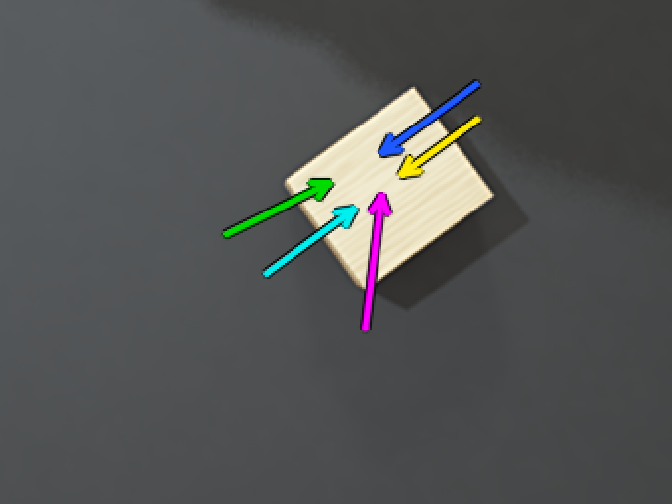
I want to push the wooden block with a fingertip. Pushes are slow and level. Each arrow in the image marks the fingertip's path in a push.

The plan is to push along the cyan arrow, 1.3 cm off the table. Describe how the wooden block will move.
It slides along with almost no turn.
